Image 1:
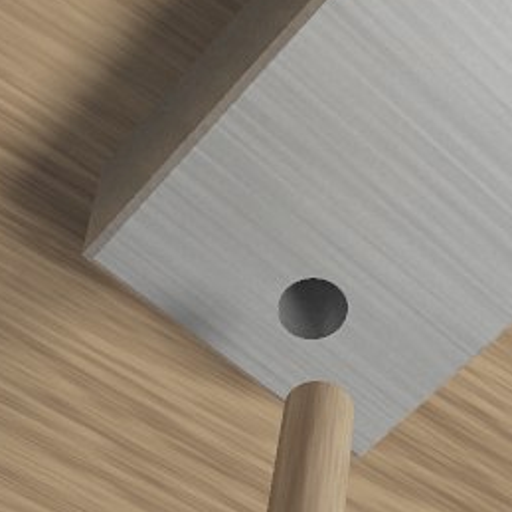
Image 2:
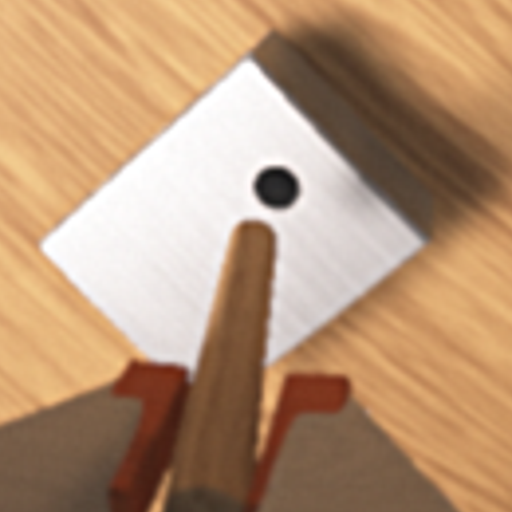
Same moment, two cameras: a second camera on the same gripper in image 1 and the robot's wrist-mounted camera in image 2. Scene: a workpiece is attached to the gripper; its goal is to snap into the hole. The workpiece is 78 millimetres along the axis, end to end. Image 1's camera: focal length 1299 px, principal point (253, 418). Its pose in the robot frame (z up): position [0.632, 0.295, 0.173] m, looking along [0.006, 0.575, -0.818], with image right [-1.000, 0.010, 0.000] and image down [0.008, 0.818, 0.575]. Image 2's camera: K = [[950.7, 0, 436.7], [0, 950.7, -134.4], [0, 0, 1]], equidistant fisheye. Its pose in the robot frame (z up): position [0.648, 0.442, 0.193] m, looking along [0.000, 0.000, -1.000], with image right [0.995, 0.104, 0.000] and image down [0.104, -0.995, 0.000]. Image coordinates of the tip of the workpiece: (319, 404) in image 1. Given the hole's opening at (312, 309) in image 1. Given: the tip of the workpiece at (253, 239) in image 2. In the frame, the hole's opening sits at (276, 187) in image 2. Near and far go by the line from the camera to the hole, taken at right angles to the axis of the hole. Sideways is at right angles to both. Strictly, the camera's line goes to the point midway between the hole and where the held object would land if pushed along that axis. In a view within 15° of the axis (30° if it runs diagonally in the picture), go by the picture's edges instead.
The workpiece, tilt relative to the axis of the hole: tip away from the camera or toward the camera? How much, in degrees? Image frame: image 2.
away, 5.5 degrees
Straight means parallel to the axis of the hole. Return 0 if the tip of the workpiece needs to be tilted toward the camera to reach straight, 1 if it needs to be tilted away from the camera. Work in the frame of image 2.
0
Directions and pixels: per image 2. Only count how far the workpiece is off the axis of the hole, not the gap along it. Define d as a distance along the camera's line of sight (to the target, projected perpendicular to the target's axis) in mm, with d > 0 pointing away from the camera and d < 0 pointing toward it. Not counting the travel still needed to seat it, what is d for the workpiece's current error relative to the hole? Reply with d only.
1
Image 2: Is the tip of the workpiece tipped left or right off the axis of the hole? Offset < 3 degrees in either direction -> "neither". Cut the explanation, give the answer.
left
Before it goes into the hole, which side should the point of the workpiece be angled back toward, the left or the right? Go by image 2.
It should be angled back toward the right.
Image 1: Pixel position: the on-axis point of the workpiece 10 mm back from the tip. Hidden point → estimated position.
(312, 460)
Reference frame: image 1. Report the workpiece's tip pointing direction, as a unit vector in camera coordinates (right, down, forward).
[0.12, -0.62, 0.78]
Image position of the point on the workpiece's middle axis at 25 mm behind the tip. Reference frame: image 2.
(243, 299)
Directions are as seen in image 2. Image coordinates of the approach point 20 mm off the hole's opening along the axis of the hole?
(257, 227)
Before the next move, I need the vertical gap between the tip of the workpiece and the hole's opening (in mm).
23 mm
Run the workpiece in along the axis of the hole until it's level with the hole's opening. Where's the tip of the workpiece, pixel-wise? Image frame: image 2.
(276, 192)
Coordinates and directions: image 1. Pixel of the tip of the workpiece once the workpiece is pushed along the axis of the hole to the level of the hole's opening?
(312, 303)
